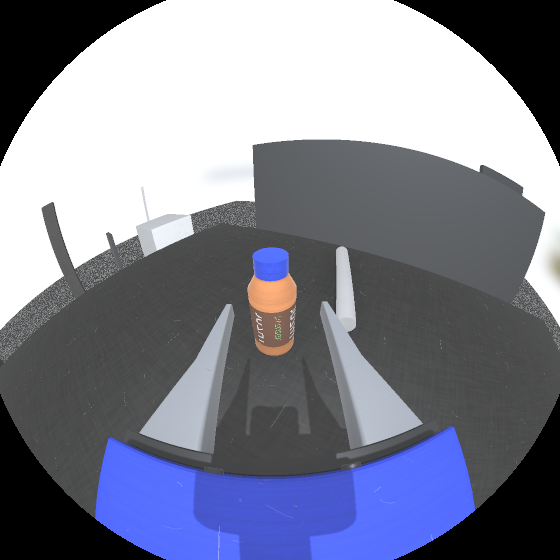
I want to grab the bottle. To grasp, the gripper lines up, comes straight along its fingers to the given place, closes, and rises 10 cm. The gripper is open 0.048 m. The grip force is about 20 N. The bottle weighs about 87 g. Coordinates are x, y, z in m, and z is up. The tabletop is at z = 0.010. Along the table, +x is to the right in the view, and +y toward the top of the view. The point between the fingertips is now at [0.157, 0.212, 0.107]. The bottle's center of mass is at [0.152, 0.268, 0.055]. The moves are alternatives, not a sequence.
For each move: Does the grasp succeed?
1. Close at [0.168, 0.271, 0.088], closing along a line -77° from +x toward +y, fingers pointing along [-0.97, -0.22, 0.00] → No
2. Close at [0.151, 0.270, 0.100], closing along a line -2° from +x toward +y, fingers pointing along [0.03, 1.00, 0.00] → Yes
